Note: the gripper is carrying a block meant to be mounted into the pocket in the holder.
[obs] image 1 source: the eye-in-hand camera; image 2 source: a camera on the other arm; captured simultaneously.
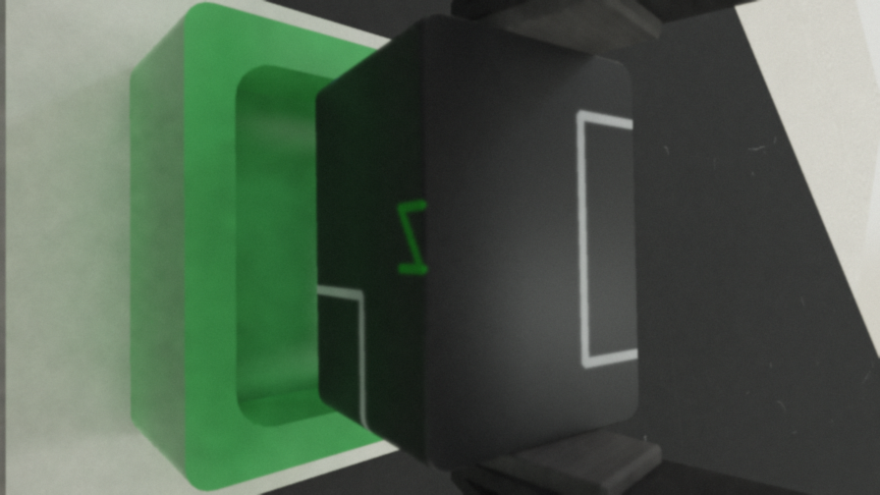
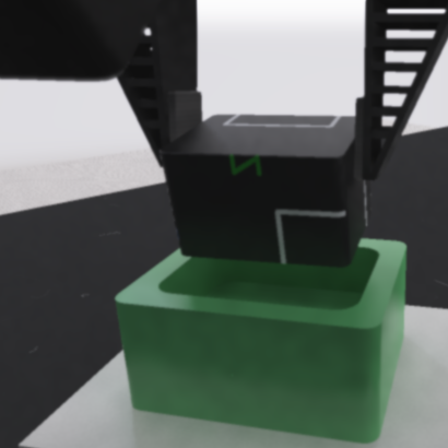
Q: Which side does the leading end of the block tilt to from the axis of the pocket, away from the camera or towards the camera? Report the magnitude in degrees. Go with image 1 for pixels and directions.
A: Away, 8°
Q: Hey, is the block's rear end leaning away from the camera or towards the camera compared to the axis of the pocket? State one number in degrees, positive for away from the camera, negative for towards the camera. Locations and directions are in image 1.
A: -8
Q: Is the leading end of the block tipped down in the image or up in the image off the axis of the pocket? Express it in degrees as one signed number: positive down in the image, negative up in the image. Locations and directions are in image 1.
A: 1
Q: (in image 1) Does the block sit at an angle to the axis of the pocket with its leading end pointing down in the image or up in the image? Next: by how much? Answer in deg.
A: Down, 1°
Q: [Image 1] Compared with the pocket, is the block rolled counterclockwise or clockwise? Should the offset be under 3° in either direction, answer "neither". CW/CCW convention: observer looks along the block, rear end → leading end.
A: neither
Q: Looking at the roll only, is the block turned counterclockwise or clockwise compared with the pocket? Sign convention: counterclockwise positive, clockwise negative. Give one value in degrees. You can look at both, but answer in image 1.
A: 0
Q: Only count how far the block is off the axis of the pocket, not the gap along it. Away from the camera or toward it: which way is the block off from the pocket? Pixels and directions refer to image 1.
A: away
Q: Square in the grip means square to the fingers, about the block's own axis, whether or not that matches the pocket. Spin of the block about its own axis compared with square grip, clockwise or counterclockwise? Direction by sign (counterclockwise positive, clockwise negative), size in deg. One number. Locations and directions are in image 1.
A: 0
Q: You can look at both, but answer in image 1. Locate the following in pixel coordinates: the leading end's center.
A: (414, 245)
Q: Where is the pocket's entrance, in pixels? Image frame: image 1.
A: (356, 245)
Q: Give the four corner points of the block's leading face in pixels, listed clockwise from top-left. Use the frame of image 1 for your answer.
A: (314, 84), (492, 113), (497, 376), (317, 409)
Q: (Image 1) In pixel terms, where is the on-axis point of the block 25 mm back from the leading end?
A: (524, 241)
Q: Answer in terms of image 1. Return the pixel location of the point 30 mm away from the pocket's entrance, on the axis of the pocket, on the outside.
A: (493, 244)
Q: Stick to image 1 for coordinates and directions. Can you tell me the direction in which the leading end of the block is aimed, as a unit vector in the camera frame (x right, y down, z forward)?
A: [-0.55, 0.02, 0.83]
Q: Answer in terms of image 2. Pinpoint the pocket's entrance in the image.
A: (276, 268)
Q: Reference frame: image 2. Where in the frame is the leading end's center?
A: (281, 232)
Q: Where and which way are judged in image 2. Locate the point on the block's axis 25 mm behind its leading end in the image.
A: (271, 145)
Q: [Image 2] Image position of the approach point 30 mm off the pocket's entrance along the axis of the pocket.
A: (270, 159)
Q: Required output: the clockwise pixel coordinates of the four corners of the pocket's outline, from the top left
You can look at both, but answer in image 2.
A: (148, 291), (218, 235), (382, 248), (355, 312)
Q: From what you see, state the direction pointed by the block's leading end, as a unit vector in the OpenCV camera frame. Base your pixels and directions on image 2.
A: [0.05, 0.90, 0.43]
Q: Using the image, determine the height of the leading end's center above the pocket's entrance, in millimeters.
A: 8.4 mm
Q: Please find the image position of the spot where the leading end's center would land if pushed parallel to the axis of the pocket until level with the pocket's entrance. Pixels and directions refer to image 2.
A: (282, 260)
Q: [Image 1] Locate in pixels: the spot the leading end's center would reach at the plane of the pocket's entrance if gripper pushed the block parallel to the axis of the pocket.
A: (383, 245)
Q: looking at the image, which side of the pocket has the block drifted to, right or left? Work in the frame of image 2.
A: right
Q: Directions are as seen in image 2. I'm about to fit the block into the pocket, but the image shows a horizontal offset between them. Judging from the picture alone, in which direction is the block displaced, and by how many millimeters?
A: Right, 1.9 mm.
